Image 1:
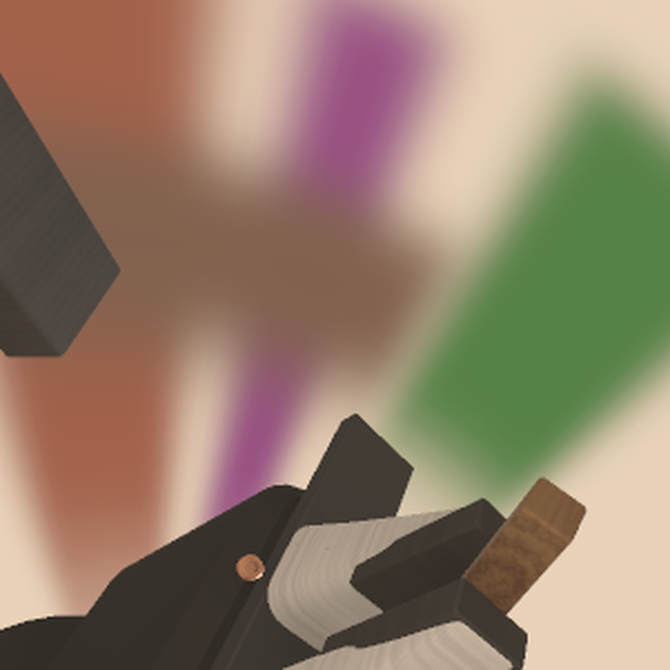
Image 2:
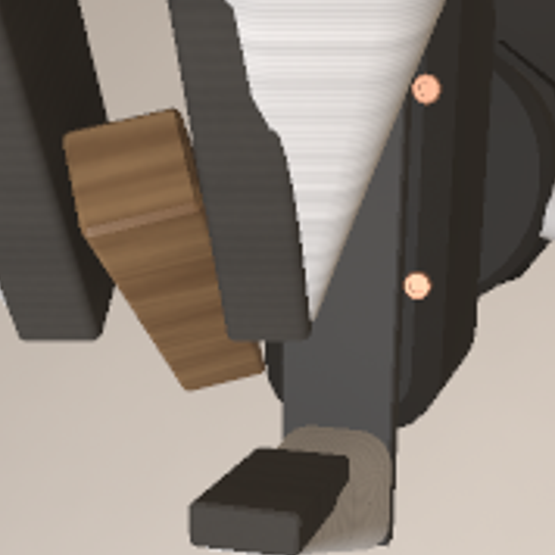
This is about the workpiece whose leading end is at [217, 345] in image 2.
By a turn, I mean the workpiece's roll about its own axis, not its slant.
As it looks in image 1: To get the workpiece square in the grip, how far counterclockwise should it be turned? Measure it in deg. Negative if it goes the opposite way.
15

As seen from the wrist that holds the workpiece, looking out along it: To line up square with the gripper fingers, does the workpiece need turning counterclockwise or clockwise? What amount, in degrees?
clockwise, 15 degrees

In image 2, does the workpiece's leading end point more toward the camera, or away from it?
away
